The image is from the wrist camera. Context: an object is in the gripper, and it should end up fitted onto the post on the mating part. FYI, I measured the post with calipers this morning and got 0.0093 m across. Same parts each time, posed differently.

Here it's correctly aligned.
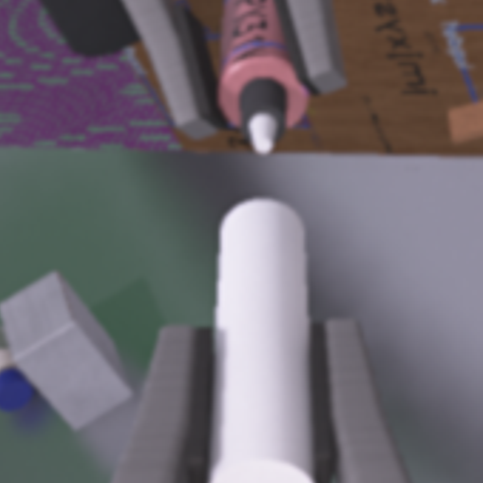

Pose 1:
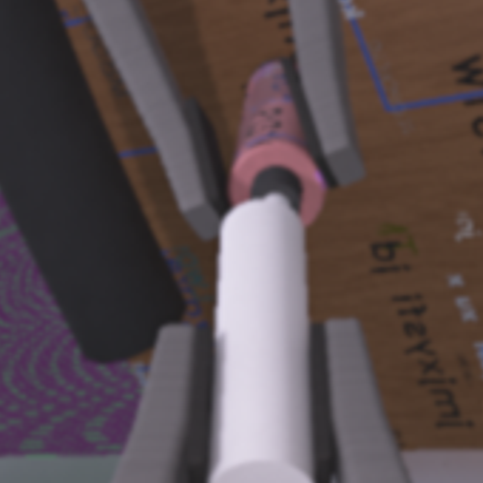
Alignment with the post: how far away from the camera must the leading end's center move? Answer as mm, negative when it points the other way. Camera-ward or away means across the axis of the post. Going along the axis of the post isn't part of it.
-0.2
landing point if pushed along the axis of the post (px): (264, 220)
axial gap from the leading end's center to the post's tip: 5.7 mm

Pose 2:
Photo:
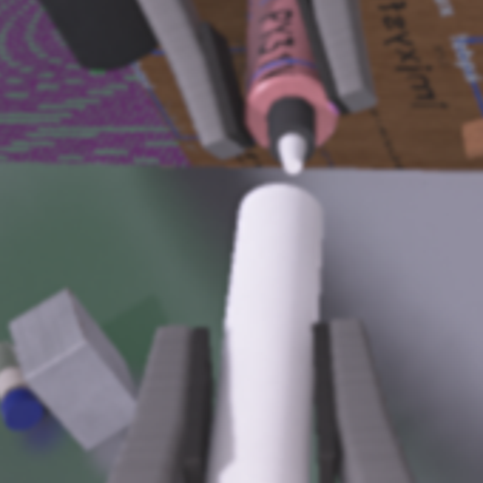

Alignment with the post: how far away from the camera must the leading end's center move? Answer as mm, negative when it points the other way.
+3.8
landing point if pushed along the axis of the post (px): (280, 148)
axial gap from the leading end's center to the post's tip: 18.4 mm

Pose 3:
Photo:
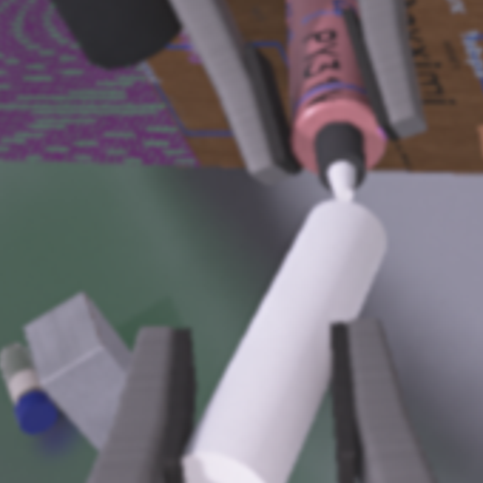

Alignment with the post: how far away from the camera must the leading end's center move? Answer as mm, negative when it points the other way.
+3.1
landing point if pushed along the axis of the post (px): (342, 180)
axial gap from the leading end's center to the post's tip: 13.8 mm

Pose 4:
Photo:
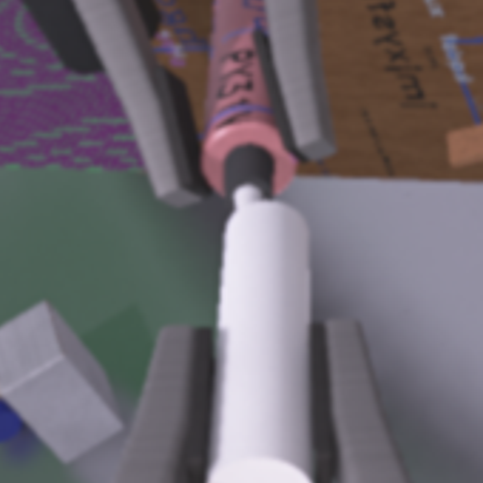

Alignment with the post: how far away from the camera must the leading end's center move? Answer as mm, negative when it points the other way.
+4.2
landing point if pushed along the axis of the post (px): (267, 200)
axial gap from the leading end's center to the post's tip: 8.6 mm

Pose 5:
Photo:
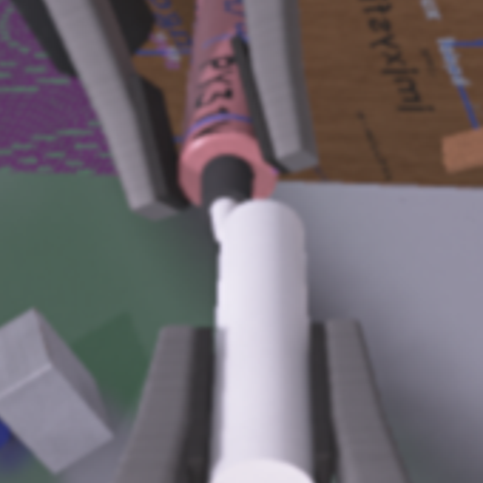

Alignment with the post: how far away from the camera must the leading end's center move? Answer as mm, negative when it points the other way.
+1.9
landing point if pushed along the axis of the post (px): (262, 226)
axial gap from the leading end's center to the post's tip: 1.4 mm
